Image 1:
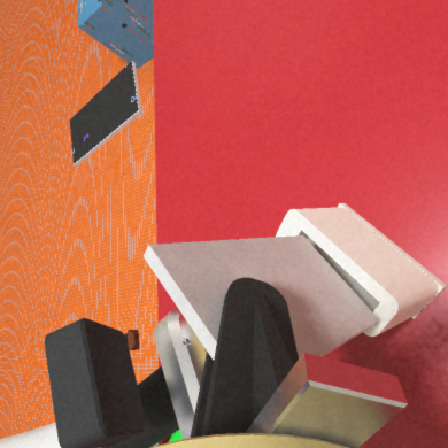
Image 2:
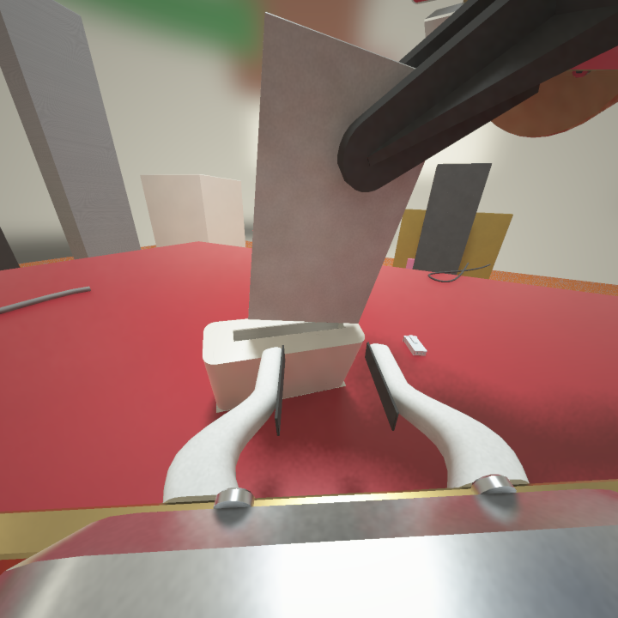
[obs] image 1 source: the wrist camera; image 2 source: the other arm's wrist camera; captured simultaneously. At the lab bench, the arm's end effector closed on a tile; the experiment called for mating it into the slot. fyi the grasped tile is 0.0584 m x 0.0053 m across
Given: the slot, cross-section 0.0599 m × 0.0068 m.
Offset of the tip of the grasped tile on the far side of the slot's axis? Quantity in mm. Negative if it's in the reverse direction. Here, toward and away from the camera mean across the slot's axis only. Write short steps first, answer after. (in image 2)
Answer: Image 2: tip at (305, 318), slot at (291, 328)
Image 1: tip at (336, 278), slot at (334, 268)
Let g be the gap along the axis, d the offset away from image 2's camera, and s the offset to the right in image 2
s ≈ 6.3 mm
In image 2 it looks 6.2 mm out along the axis: 0.66 g + 0.75 d - 0.03 s = 6.2
In image 1 it looks 0.3 mm out along the axis: 0.58 g - 0.78 d - 0.24 s = 0.3
Solving: g = 6.7 mm, d = 2.6 mm
Answer: 2.6
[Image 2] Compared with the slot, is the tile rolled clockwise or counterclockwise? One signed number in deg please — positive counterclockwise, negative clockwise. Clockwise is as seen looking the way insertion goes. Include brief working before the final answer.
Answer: Across its tip, its midline runs from (248, 316) to (356, 320)
Matched to the slot, that would run from (248, 320) to (353, 316)
So it's rolled about 7° clockwise
Answer: -7
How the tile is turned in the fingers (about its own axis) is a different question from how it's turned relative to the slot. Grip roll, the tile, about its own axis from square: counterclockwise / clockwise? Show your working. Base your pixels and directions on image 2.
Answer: Across its tip, its midline runs from (248, 316) to (356, 320)
Square in the fingers, that would run from (248, 321) to (353, 316)
So it's rolled about 7° clockwise
Answer: clockwise
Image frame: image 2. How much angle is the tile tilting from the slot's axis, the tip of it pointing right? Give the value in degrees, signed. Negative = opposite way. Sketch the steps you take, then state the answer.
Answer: Tip at (305, 318)
50 mm back along its center line: (328, 222)
If it were straight, that would be at (323, 227)
The difference has a component of 5.1 px right
At about 2.57 px/mm, that's 5.1 / 2.57 = 2.0 mm
Its tail end leans asin(2.0 / 50) = 2° that way, so its tip points left
Answer: -2
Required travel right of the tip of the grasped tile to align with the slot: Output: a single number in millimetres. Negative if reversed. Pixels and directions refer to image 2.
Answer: -6.3
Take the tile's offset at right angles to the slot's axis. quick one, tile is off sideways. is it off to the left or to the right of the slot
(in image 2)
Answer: to the right
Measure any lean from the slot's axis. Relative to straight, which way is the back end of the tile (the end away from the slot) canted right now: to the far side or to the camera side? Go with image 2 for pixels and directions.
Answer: Far side
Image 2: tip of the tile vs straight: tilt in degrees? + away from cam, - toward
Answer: -8°
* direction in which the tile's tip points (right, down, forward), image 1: [0.62, -0.14, 0.77]
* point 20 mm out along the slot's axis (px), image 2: (295, 301)
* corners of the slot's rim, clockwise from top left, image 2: (233, 330), (340, 318), (345, 327), (233, 341)
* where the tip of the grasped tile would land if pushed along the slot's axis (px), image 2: (304, 327)
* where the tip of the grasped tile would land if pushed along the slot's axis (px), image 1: (343, 276)
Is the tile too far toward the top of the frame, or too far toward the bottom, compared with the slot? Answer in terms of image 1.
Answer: Too far toward the bottom
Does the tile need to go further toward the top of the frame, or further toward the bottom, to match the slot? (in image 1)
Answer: Further toward the top
